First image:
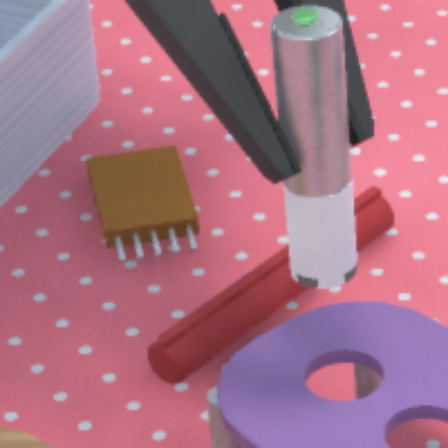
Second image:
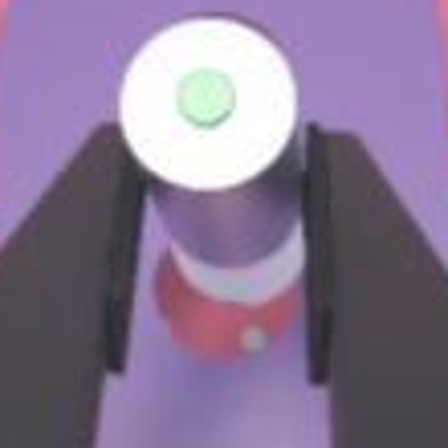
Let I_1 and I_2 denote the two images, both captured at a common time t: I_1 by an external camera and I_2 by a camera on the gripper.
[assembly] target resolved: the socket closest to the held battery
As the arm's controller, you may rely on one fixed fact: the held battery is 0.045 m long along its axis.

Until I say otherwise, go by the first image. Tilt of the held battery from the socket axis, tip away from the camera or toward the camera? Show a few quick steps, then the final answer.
Tip at (324, 271)
30 mm back along its center line: (312, 105)
If it were straight, that would be at (317, 108)
The difference has a component of 4.0 px away from the camera
At about 3.59 px/mm, that's 4.0 / 3.59 = 1.1 mm
Its rear end leans asin(1.1 / 30) = 2° that way, so its tip points toward the camera
So: toward

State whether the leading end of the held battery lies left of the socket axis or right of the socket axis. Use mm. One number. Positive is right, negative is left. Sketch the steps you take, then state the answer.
Tip at (324, 271), socket at (344, 375)
Gap along the axis ≈ 21.7 mm
Pushed straight in, it lands at (328, 377)
Its miss has a component of 15.2 px left
Scale that way ≈ 6.11 px/mm
Offset = 15.2 / 6.11 = 2.5 mm
So: -2.5
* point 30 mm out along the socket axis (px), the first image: (338, 225)
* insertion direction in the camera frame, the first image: [-0.02, 0.78, 0.62]
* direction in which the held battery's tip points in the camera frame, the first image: [0.01, 0.80, 0.59]
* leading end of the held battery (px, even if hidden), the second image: (241, 241)
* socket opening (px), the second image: (225, 286)
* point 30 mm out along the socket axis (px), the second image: (205, 203)
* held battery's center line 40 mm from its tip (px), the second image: (211, 118)
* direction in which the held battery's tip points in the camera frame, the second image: [0.14, 0.21, 0.97]
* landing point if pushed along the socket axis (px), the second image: (251, 297)

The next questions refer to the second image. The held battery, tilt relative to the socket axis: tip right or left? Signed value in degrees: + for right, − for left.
0
